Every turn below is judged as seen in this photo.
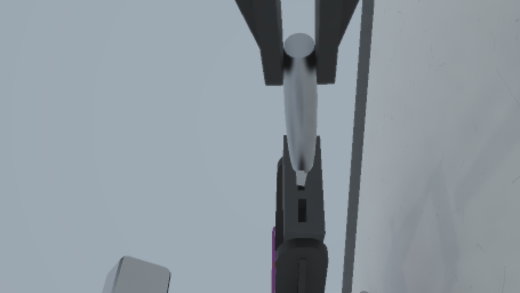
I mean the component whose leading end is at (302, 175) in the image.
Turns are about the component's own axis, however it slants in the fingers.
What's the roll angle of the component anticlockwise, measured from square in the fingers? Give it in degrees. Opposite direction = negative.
-12

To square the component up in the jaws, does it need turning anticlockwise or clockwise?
Anticlockwise
